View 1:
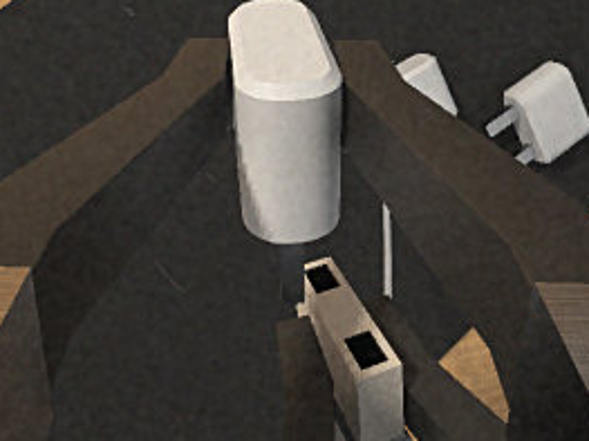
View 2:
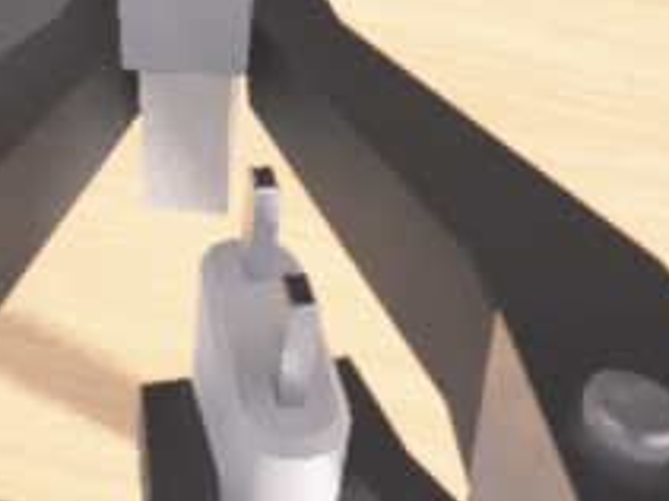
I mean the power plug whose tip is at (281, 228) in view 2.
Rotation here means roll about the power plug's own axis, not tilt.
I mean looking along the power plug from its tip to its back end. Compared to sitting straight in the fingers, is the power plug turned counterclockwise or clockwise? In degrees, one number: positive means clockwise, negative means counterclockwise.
7.2
